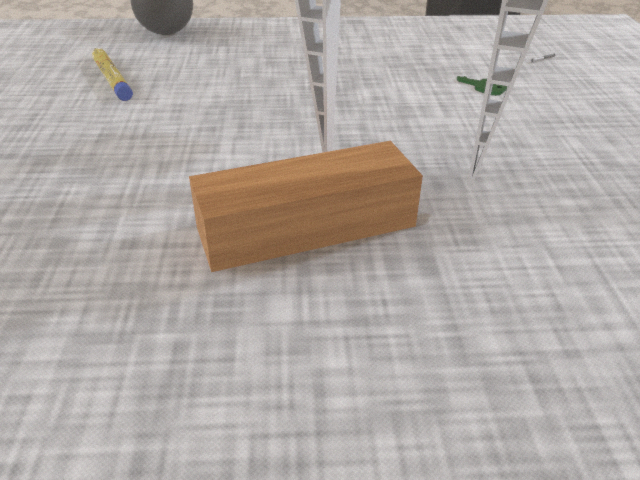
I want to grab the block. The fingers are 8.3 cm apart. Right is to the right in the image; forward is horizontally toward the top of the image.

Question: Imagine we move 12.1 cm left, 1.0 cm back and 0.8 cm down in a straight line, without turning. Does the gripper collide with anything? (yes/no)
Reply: yes
